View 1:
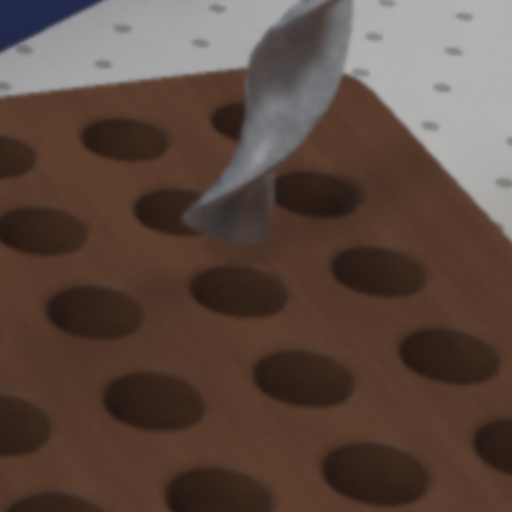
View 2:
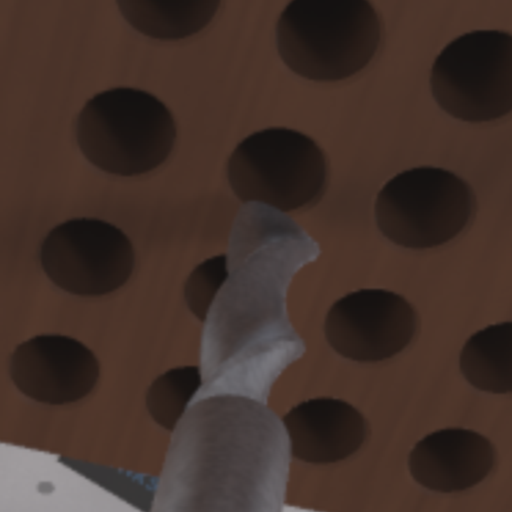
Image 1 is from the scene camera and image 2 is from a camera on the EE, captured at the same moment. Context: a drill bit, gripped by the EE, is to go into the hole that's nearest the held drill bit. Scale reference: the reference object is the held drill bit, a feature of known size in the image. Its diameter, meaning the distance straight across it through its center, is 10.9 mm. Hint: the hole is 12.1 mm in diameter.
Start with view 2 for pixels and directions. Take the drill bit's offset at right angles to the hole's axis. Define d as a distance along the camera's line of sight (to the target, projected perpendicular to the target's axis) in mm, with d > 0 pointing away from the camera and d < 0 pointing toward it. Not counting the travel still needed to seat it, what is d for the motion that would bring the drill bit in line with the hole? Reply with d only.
-4.1
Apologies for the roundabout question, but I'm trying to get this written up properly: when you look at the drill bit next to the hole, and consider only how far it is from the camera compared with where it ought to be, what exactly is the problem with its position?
It's too far from the camera
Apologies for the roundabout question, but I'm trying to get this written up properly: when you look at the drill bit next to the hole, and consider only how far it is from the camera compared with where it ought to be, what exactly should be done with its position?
Move it closer to the camera
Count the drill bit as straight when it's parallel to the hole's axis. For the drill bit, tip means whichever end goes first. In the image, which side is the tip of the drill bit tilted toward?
Right
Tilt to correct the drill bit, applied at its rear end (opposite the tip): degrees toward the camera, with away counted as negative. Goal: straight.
-13°
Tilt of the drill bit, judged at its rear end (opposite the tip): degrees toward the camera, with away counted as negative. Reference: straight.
13°
